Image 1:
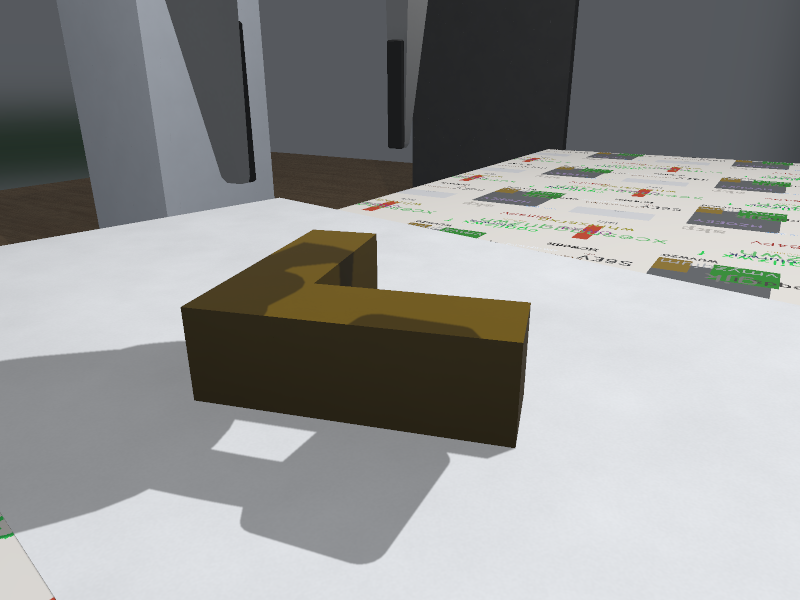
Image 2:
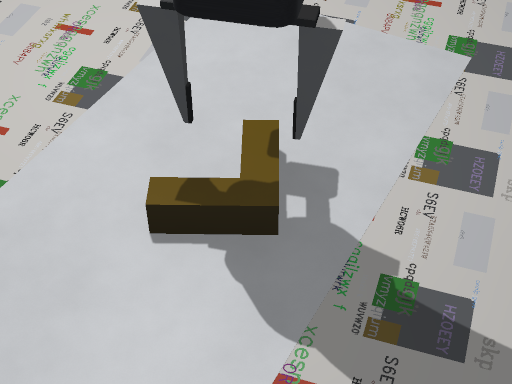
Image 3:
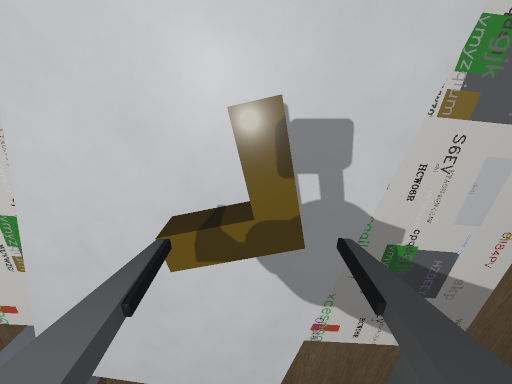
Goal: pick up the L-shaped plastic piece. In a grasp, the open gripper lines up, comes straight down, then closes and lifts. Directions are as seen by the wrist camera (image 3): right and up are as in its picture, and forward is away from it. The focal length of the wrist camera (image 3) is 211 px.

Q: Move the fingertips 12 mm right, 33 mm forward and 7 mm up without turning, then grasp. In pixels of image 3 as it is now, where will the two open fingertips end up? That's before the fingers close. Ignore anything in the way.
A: [213, 217] and [335, 217]

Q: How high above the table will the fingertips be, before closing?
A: 35 mm

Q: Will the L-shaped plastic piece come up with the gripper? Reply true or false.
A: false

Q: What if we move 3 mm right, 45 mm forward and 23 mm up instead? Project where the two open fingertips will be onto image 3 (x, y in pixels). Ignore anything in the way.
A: [203, 191] and [314, 190]

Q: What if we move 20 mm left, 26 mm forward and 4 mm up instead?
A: [154, 224] and [283, 224]
